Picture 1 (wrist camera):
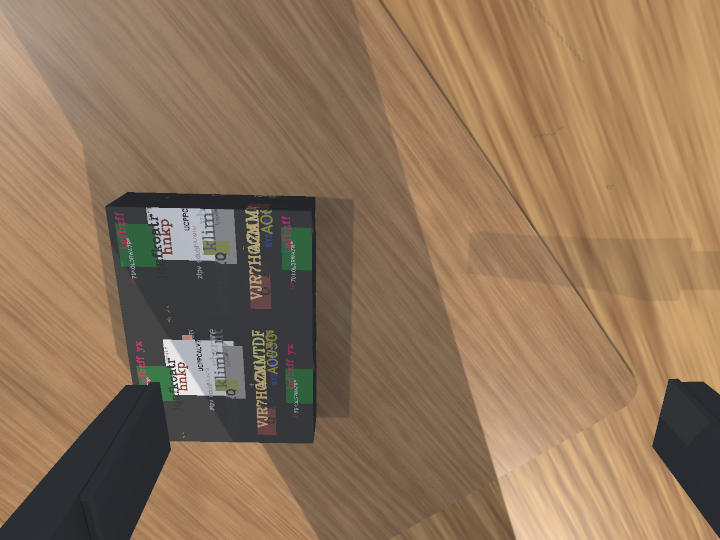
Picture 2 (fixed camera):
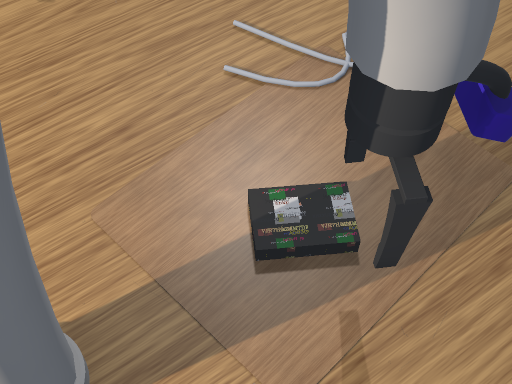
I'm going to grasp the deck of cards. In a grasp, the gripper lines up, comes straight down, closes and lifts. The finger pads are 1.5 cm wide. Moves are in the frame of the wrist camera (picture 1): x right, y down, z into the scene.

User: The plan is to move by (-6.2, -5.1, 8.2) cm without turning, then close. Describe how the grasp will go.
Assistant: It's held firmly, and lifts cleanly.

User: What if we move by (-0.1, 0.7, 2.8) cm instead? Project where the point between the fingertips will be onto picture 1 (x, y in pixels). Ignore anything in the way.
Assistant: (397, 413)

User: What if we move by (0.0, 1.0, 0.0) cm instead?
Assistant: (413, 467)

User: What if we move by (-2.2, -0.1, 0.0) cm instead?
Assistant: (293, 406)

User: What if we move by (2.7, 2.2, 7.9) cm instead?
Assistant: (472, 418)

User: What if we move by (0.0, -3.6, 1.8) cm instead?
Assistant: (405, 224)

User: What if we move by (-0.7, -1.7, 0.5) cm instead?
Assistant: (375, 319)
